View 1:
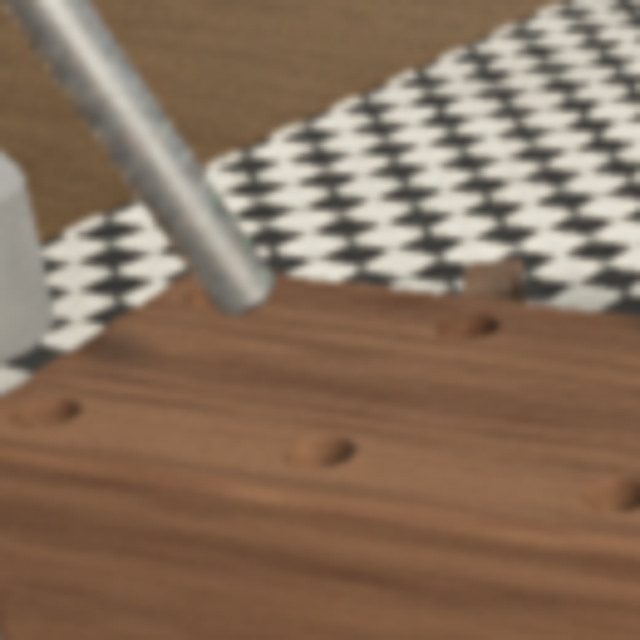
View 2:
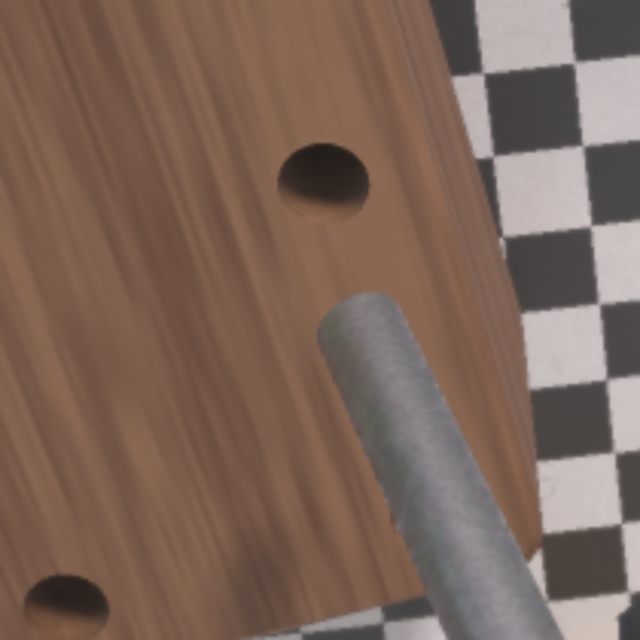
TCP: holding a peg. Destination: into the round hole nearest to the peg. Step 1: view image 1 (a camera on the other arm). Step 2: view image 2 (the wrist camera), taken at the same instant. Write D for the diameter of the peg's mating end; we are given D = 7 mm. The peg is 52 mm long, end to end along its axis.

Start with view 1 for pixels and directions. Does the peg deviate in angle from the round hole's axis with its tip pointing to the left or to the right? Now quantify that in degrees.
23° right

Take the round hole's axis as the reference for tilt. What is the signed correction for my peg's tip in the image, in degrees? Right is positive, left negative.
-23°

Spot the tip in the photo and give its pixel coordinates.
(252, 302)

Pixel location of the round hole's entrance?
(320, 452)

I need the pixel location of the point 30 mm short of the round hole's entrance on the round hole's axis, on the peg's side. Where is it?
(275, 186)

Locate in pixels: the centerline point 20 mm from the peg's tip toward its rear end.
(140, 140)

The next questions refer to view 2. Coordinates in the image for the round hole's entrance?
(323, 184)

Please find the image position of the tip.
(354, 317)

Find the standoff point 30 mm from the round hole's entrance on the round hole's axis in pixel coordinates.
(304, 366)

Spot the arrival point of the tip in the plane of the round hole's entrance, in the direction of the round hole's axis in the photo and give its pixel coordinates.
(361, 214)

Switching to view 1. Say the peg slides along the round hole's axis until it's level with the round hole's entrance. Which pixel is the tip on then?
(280, 457)

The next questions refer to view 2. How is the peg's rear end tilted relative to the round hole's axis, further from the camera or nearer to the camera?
Further
